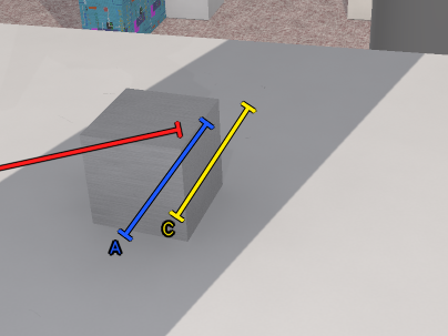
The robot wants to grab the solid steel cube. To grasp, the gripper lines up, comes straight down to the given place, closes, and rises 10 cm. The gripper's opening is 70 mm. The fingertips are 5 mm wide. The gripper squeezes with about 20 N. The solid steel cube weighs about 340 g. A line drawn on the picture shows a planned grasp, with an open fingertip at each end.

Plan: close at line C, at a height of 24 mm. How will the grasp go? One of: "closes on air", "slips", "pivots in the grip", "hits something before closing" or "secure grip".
closes on air
